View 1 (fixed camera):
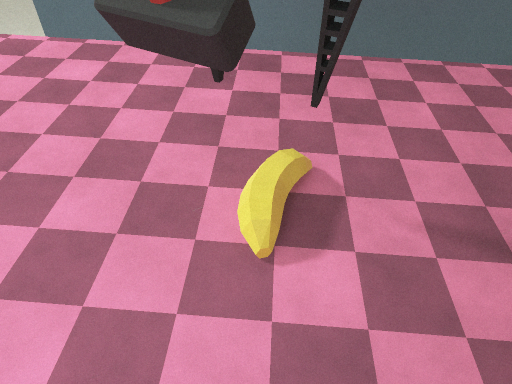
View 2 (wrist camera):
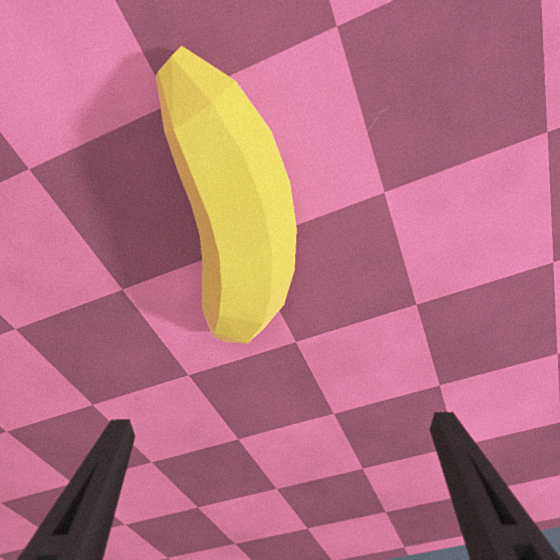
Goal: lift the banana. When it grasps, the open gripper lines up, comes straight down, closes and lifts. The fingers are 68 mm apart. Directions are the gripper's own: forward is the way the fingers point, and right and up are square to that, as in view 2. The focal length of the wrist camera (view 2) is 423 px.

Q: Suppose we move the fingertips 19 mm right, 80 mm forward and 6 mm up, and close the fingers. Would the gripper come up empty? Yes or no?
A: Yes

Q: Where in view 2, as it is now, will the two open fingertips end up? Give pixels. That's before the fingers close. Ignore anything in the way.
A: (237, 233) and (417, 229)

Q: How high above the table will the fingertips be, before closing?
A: 11 mm

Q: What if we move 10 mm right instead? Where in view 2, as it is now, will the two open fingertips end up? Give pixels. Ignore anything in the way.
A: (178, 426) and (477, 419)

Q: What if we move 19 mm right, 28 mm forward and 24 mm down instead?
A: (234, 397) and (450, 392)

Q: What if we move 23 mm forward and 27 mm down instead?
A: (171, 417) and (392, 412)

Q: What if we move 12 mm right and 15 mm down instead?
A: (196, 464) and (470, 458)

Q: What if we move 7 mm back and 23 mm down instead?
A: (144, 512) and (423, 505)

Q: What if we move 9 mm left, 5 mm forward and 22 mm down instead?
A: (120, 463) and (375, 457)

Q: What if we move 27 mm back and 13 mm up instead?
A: (67, 521) and (501, 511)
